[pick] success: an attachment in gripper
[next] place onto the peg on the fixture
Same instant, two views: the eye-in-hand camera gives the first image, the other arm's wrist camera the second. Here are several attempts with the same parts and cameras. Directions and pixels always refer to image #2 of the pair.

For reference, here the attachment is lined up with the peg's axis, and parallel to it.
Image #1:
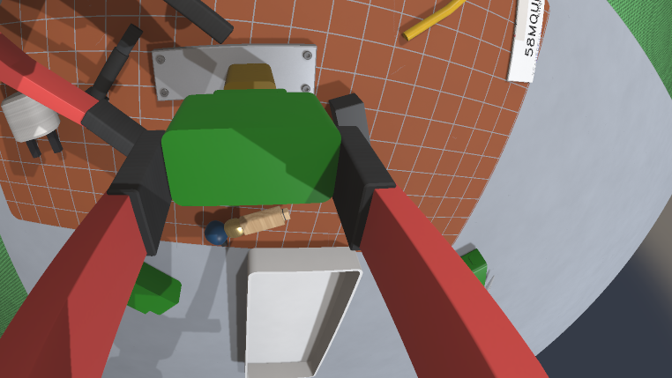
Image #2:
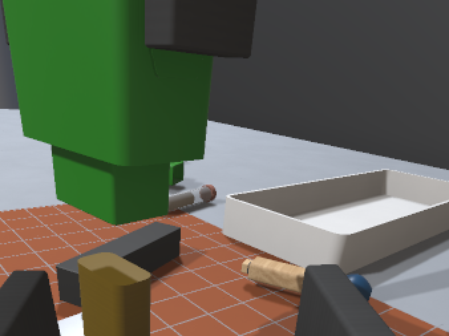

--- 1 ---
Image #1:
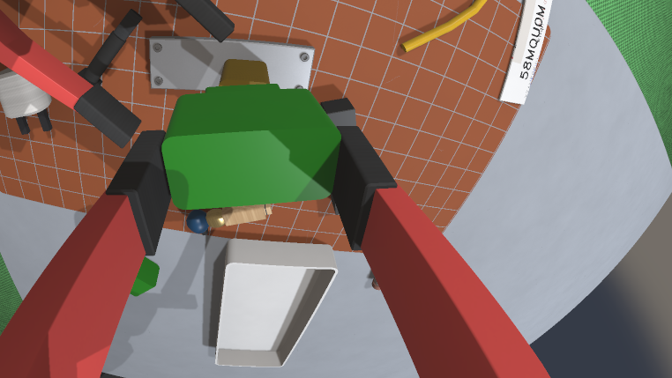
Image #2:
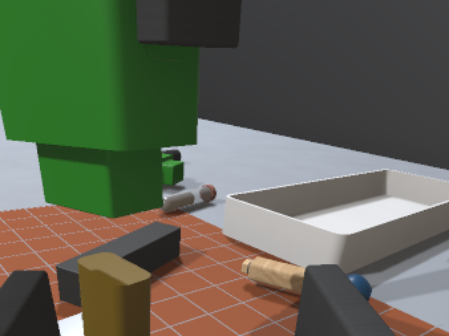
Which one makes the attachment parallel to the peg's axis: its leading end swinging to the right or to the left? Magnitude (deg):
Left, 3 deg

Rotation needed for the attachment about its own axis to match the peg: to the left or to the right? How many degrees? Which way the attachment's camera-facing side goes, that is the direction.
Left, 6 deg

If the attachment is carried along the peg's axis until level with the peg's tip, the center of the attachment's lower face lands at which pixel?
[106, 270]

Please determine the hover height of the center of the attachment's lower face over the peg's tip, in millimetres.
20.1 mm

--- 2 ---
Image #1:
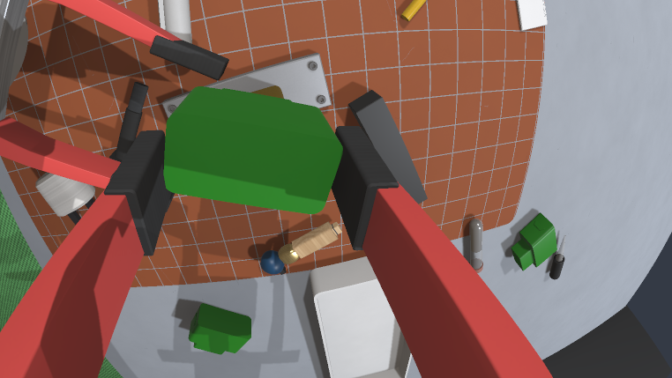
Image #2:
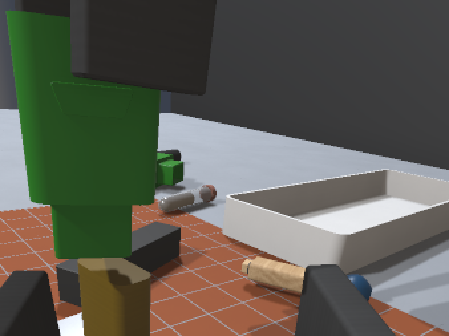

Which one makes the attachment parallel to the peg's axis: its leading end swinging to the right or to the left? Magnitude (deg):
Right, 1 deg

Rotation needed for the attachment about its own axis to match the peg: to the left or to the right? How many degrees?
Right, 28 deg

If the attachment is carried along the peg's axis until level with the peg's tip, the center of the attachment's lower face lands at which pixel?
[92, 277]

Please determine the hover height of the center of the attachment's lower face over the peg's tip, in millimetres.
12.1 mm

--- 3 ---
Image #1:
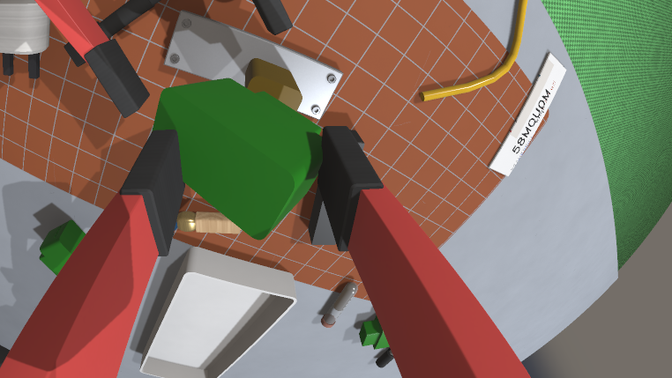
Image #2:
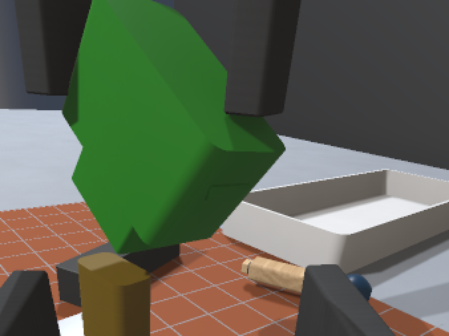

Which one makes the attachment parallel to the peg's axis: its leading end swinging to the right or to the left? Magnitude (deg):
Right, 22 deg

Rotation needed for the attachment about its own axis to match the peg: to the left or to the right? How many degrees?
0 deg

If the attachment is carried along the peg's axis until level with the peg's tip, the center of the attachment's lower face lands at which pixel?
[119, 257]

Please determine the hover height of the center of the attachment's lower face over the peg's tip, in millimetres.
14.7 mm
